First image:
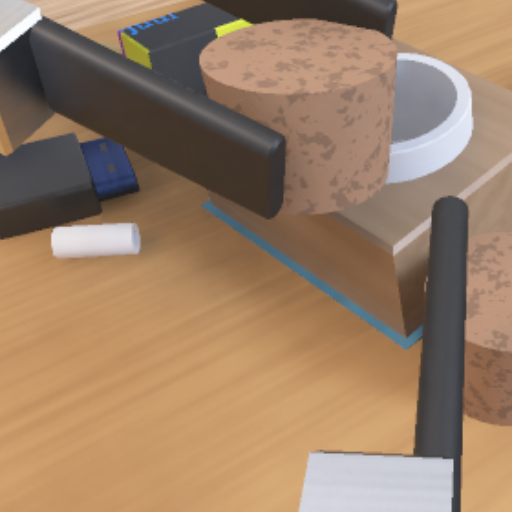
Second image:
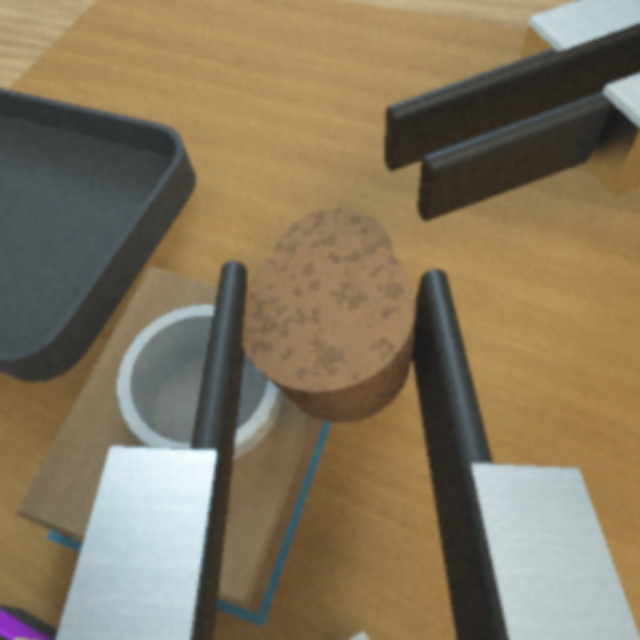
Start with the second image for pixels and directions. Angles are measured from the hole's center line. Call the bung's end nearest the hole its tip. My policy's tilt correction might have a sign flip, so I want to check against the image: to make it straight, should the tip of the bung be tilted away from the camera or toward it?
The tip should be tilted away from the camera.
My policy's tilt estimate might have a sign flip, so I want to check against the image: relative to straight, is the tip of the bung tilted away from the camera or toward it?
The tip is tilted toward the camera.
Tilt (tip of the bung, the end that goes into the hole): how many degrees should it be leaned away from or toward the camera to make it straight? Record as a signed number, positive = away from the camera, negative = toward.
2°
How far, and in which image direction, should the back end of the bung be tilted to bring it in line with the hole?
11° to the right
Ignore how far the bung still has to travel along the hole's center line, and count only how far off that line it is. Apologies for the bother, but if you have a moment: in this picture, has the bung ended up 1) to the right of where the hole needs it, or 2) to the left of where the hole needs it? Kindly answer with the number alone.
1
